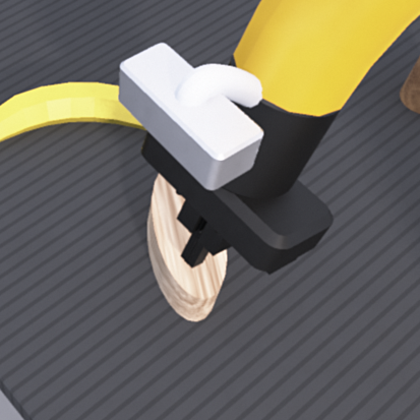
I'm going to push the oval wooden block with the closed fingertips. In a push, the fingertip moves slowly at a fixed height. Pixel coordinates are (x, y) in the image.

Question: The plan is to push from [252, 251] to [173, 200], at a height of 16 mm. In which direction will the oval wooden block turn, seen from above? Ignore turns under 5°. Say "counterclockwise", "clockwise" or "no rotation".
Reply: counterclockwise
